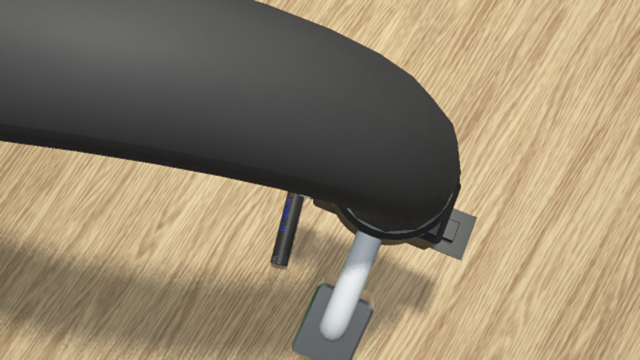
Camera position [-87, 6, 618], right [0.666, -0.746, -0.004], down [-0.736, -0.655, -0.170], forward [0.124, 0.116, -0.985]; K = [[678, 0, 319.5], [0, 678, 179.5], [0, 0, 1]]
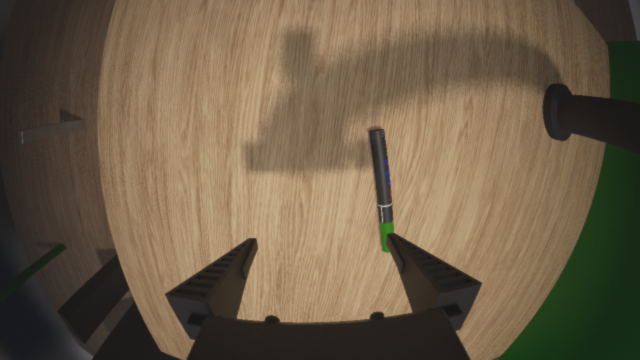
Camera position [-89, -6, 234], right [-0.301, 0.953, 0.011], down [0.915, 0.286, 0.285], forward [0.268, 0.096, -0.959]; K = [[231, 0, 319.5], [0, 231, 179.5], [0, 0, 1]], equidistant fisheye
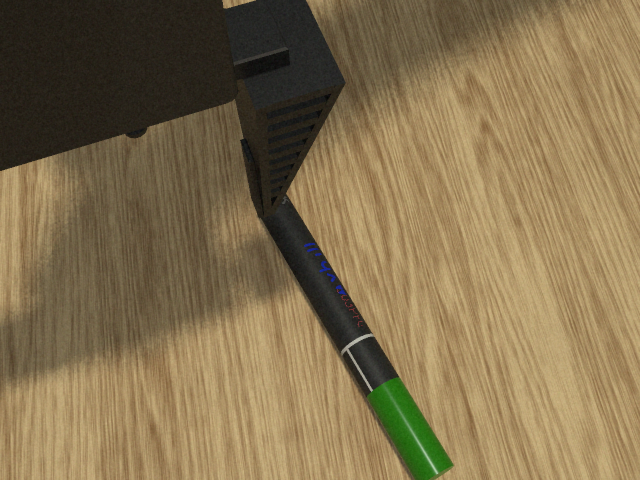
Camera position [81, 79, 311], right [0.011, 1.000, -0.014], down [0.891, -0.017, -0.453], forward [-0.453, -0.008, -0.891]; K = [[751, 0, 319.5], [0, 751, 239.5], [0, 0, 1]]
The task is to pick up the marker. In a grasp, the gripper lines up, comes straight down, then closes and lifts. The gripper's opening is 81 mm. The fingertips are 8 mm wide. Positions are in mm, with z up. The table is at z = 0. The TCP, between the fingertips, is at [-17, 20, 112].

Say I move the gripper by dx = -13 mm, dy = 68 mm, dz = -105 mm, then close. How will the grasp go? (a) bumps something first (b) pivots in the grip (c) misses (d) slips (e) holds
e

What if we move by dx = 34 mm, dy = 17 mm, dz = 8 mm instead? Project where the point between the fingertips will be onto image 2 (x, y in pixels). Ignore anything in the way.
[331, 294]

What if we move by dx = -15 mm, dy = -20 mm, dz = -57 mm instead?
[303, 184]

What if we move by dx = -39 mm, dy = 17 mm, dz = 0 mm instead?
[371, 193]

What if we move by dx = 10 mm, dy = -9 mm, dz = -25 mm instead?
[304, 232]
